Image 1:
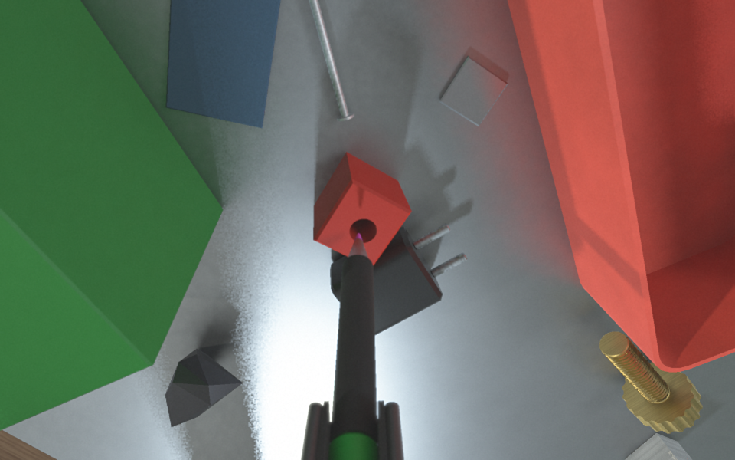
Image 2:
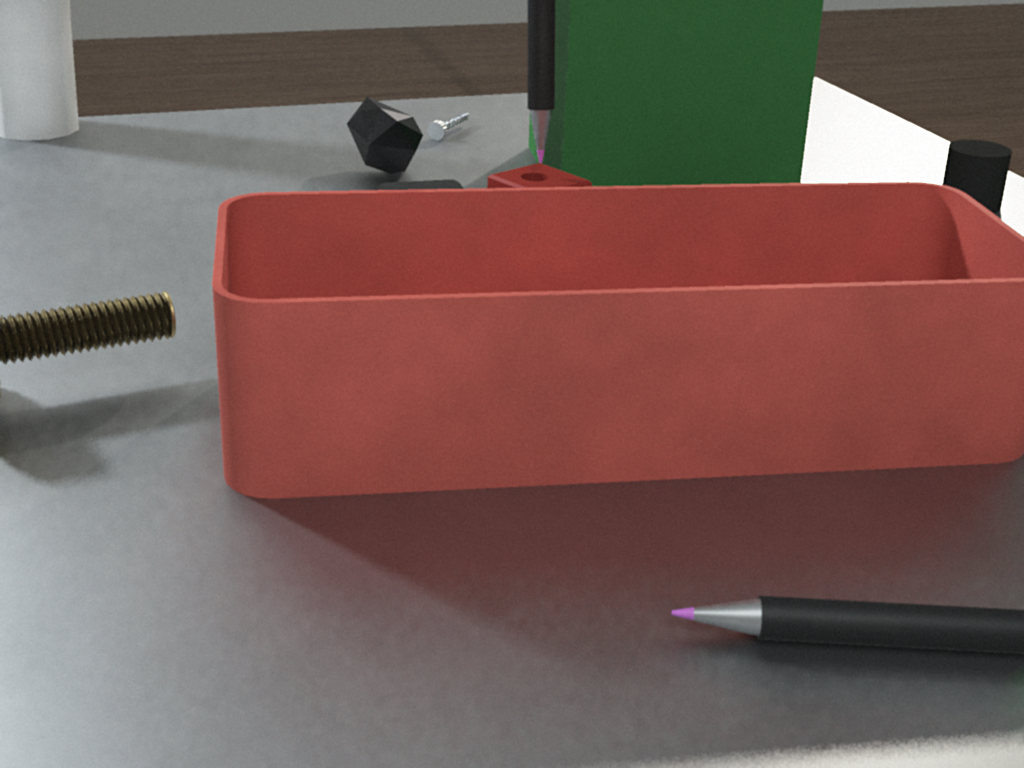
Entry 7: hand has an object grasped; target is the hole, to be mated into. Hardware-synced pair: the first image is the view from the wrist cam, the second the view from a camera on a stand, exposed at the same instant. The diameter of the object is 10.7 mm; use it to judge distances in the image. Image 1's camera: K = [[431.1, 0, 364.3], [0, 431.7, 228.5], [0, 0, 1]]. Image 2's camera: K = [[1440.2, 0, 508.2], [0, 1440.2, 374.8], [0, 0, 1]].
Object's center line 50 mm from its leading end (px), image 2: (541, 33)
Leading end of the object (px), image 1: (358, 234)
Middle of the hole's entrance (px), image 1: (363, 231)
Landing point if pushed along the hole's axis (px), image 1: (357, 228)
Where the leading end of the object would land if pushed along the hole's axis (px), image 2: (540, 175)
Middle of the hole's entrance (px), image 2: (534, 176)
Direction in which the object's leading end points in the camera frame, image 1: [0.00, -0.52, 0.85]
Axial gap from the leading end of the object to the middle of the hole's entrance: 5.3 mm
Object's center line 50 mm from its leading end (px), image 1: (356, 326)
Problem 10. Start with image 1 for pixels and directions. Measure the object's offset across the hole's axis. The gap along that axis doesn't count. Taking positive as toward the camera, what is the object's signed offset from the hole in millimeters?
+1.9 mm
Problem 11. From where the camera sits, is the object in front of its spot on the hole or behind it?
in front
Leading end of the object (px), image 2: (540, 162)
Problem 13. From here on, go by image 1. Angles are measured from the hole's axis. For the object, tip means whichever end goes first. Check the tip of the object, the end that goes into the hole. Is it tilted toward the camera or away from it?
Toward the camera
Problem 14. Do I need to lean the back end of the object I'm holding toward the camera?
Yes.
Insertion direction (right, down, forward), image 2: [-0.03, 0.90, 0.43]
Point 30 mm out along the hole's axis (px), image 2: (538, 102)
